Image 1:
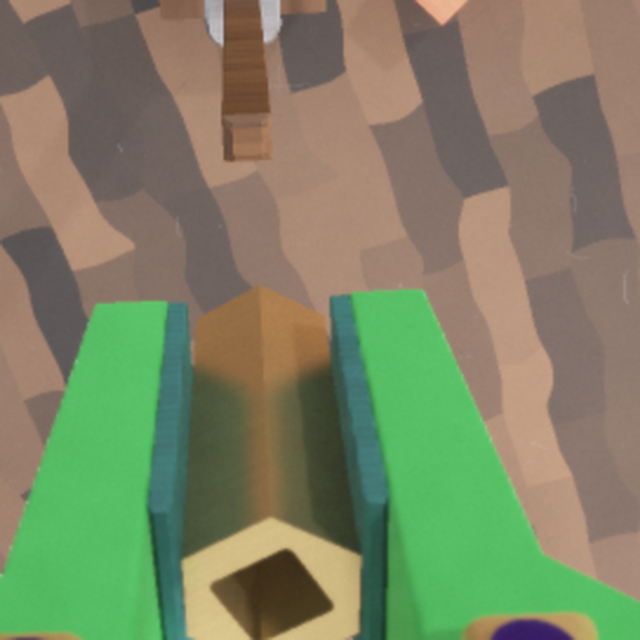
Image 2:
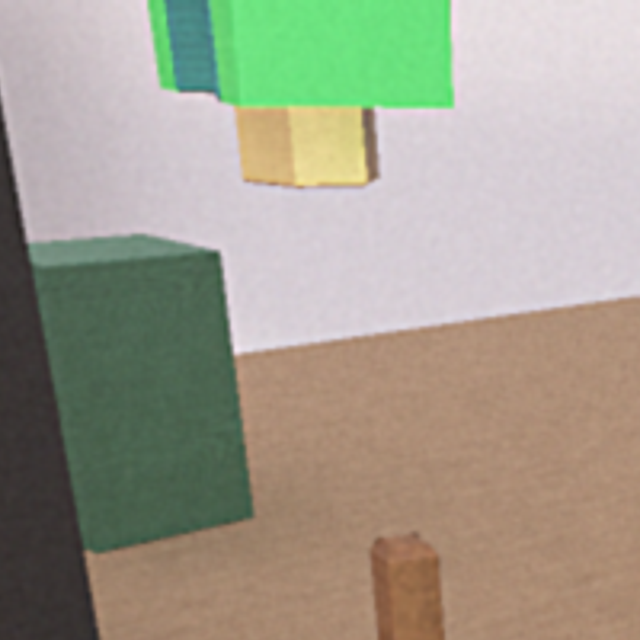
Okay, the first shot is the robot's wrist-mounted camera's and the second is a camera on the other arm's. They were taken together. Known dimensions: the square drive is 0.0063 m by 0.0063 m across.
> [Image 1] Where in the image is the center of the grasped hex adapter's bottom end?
(260, 347)

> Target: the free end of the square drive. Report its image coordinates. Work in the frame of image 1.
(247, 141)

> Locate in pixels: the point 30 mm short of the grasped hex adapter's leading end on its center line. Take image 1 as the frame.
(270, 559)

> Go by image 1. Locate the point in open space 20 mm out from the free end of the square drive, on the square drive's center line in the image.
(249, 205)

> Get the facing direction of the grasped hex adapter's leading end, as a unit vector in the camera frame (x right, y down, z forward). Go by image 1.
[0.00, -0.46, 0.89]

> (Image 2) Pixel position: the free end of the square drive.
(403, 540)

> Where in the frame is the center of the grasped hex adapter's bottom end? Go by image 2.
(313, 181)

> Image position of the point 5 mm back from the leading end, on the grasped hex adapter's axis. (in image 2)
(307, 127)

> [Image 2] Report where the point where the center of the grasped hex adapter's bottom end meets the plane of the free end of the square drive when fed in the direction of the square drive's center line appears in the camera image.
(349, 550)

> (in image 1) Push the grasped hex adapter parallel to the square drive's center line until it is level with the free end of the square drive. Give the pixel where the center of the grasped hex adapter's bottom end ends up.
(253, 189)

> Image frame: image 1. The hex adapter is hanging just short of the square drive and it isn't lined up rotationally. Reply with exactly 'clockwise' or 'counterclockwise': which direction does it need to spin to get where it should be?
clockwise

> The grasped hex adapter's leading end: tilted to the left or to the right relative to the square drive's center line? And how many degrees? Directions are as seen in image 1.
0 degrees

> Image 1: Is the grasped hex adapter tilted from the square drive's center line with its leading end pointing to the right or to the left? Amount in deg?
0 degrees

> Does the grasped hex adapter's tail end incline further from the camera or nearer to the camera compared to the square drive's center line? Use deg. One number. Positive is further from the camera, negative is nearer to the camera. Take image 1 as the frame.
0

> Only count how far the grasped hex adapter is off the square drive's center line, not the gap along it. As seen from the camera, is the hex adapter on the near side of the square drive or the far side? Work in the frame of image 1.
far

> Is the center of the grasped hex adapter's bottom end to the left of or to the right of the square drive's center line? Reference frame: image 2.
Left
